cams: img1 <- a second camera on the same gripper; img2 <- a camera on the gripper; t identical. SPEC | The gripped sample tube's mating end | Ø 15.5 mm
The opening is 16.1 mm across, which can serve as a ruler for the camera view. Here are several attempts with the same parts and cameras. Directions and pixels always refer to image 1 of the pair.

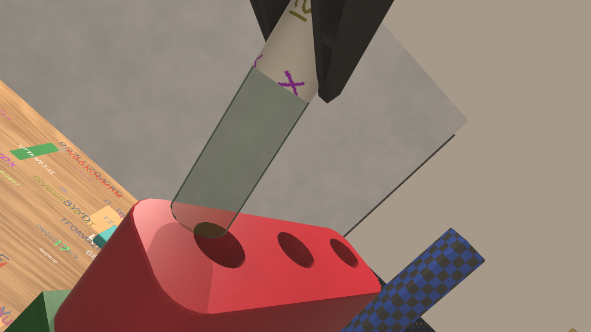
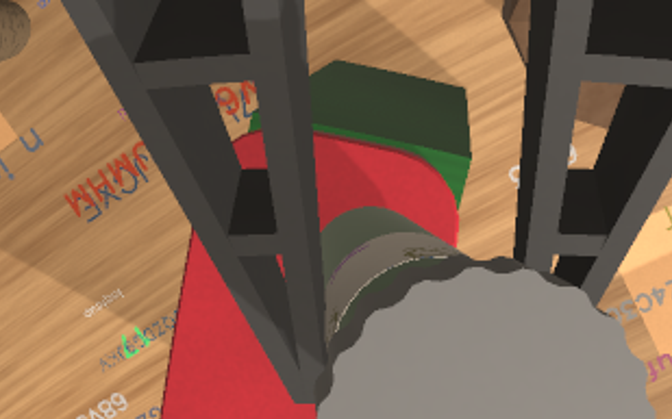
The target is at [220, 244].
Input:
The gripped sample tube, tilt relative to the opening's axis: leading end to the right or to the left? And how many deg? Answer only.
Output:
7° right
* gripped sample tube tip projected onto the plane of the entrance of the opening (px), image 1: [190, 229]

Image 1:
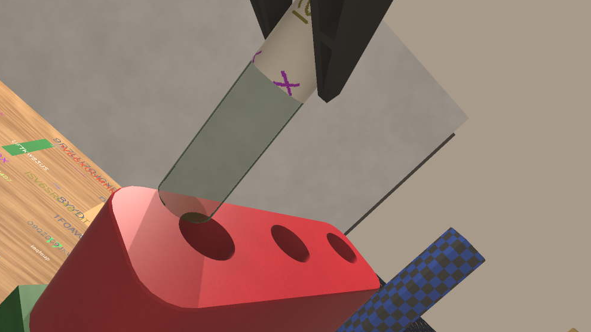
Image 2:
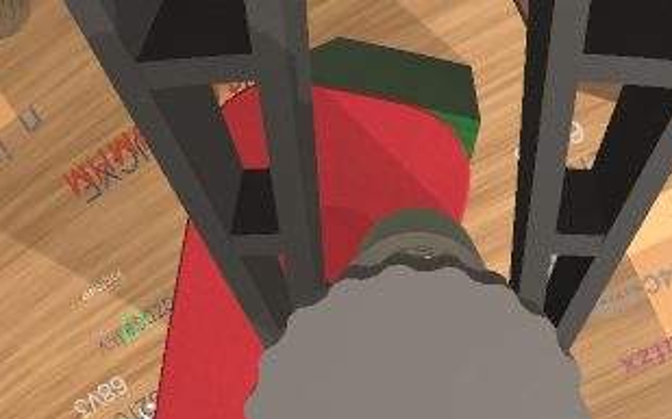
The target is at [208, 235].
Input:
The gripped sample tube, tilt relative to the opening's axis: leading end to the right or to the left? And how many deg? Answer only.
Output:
0°
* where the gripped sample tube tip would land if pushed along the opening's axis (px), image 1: [183, 203]

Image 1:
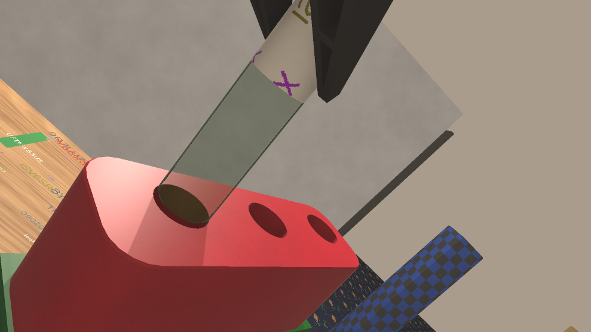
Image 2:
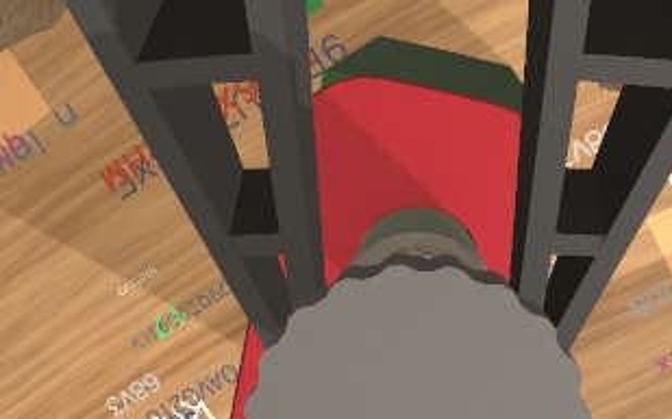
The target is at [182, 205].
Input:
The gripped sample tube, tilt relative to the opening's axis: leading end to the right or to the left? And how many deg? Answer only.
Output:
0°
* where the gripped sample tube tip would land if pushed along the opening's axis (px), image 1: [182, 205]

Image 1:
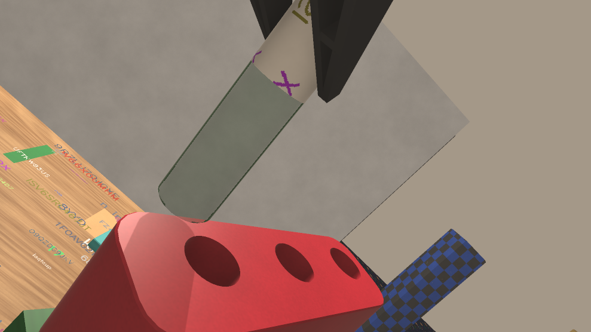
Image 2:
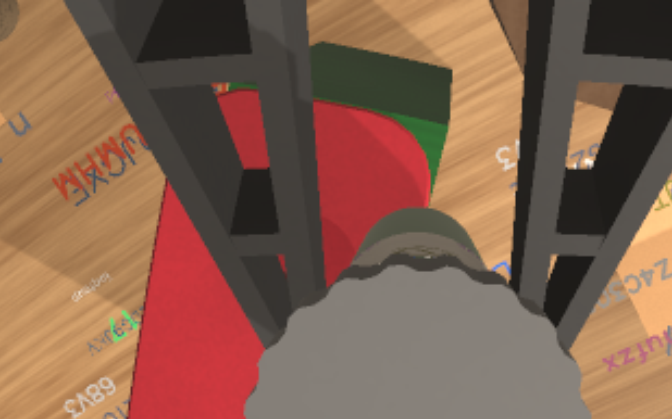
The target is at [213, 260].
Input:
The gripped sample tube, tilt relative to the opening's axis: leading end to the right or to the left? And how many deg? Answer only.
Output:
0°
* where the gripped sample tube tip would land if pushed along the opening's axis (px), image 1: [176, 213]

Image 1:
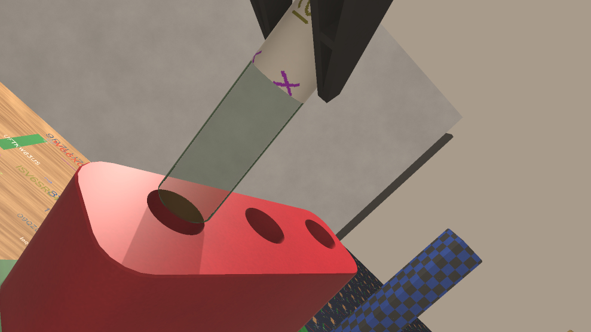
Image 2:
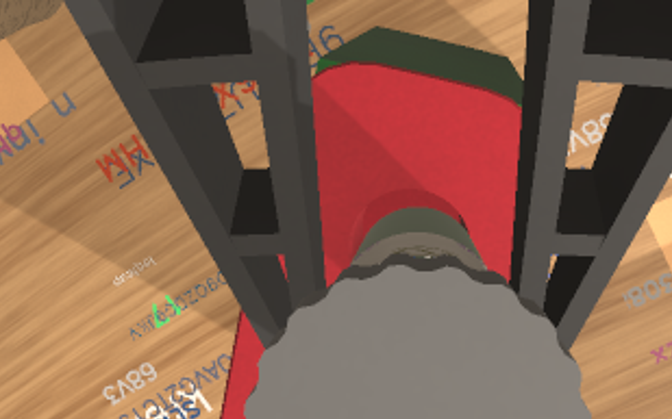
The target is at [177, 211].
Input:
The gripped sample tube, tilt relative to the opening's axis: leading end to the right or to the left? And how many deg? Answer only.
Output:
0°
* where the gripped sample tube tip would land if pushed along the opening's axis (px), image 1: [180, 208]

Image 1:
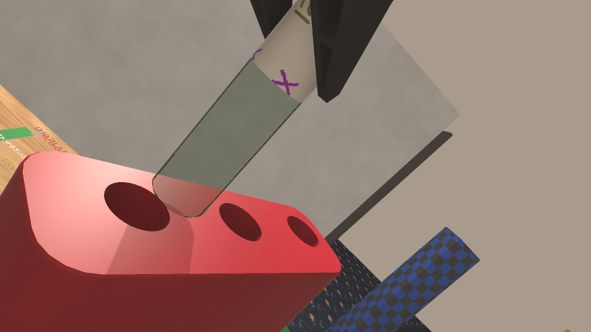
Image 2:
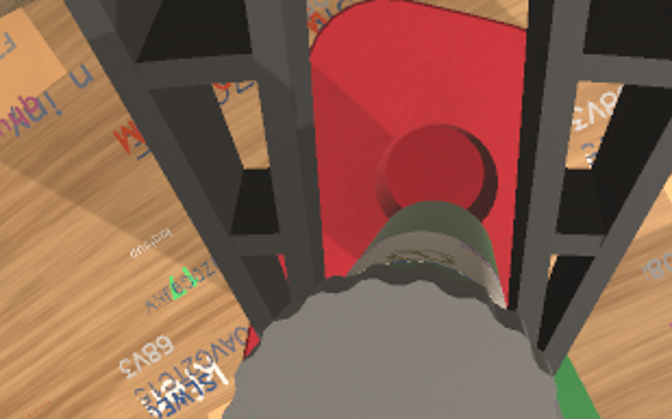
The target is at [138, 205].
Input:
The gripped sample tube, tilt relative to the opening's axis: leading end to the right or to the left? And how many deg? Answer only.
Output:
2° left
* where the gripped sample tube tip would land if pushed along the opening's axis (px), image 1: [170, 205]
